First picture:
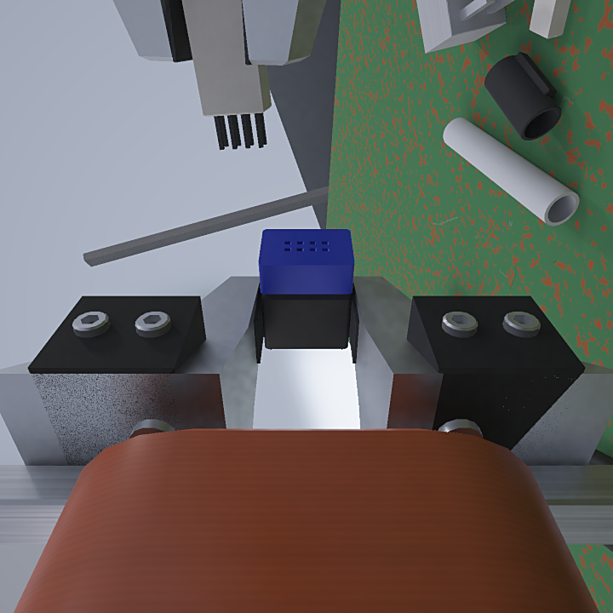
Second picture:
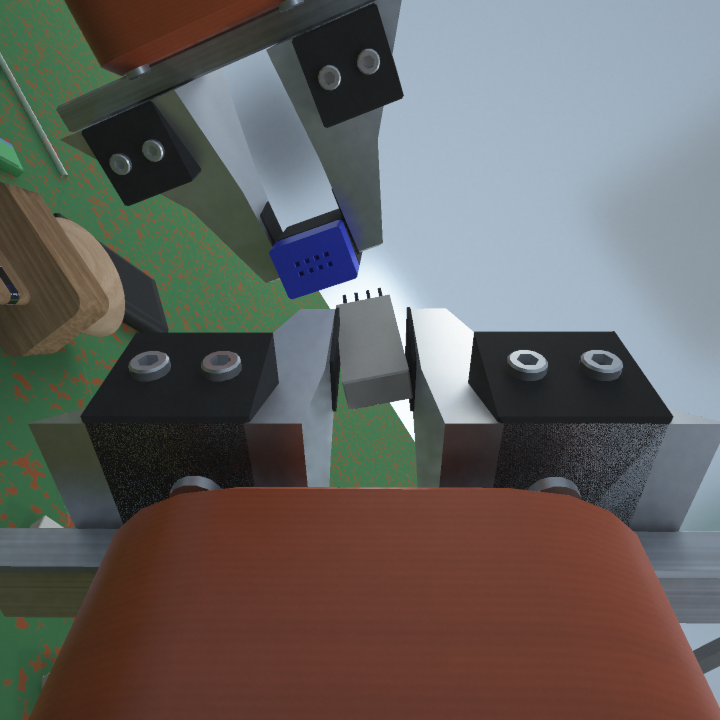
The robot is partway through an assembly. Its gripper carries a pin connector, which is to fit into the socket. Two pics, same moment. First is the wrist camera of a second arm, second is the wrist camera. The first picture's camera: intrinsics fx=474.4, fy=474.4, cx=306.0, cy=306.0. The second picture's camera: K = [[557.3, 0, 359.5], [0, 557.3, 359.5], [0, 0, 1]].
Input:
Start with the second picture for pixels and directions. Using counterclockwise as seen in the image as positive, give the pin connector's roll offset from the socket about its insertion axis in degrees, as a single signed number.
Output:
-10
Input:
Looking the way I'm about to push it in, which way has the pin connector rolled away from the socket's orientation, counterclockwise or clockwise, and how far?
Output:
Clockwise, 10°.
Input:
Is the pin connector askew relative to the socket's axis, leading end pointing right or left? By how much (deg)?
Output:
Left, 9°
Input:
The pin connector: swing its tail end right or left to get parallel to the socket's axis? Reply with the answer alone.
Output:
Left
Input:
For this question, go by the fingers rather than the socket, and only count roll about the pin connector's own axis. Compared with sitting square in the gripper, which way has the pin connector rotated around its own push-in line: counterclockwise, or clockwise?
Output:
It has rotated counterclockwise, by 10 degrees.
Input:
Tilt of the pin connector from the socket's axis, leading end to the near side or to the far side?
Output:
Near side
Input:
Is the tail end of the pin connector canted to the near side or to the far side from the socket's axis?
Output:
Far side
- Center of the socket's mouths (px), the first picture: [306, 246]
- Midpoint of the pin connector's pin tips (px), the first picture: [243, 146]
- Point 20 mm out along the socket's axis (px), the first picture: [306, 149]
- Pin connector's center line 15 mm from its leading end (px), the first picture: [230, 57]
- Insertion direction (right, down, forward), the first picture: [0.00, 0.77, 0.64]
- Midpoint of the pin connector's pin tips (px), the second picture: [362, 298]
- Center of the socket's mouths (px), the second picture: [313, 264]
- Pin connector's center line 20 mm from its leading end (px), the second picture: [371, 347]
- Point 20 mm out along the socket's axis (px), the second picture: [300, 292]
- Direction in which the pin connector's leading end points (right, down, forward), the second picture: [-0.07, -0.56, 0.83]
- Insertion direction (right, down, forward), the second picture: [0.06, -0.46, 0.89]
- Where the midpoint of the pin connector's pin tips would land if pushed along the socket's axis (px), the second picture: [367, 271]
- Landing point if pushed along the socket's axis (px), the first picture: [250, 230]
